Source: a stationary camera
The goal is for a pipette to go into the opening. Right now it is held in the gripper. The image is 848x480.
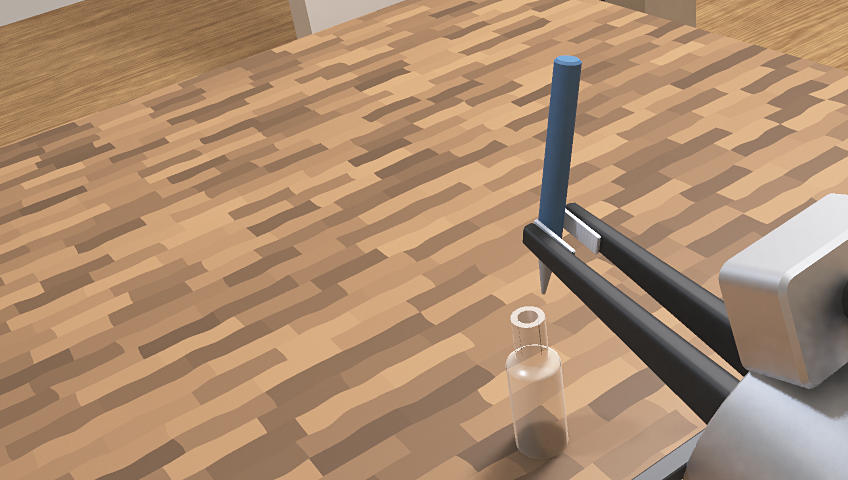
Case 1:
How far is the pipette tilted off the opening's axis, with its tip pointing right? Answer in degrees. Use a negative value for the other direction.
-10.3
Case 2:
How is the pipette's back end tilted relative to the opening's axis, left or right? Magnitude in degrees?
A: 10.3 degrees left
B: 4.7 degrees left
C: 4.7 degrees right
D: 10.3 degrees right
D
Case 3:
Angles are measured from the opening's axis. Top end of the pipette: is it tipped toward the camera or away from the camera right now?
away
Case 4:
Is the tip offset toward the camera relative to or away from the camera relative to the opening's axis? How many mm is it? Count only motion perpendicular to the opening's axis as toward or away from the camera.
4.4 mm toward
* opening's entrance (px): [527, 316]
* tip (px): [543, 293]
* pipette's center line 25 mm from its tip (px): [549, 238]
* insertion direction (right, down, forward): [0.15, 0.83, 0.53]
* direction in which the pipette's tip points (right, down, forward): [-0.03, 0.89, 0.46]
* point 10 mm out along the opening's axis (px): [525, 297]
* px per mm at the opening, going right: 2.4
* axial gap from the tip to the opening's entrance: 14.6 mm
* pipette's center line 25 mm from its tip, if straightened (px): [538, 242]
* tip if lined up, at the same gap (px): [524, 288]
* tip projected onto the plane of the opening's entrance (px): [546, 321]
